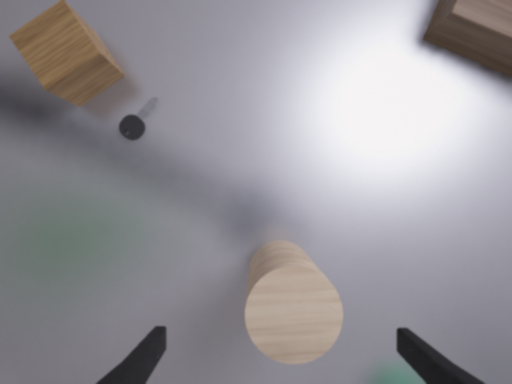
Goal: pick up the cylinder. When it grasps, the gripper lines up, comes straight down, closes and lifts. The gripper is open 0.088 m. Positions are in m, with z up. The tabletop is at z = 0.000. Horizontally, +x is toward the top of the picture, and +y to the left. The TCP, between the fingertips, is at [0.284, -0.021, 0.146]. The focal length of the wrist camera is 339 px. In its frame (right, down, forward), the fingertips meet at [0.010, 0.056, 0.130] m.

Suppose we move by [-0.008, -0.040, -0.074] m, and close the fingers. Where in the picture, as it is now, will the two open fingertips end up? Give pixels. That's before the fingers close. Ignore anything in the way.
[265, 299] and [412, 300]

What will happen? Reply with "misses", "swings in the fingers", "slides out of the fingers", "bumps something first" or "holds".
bumps something first
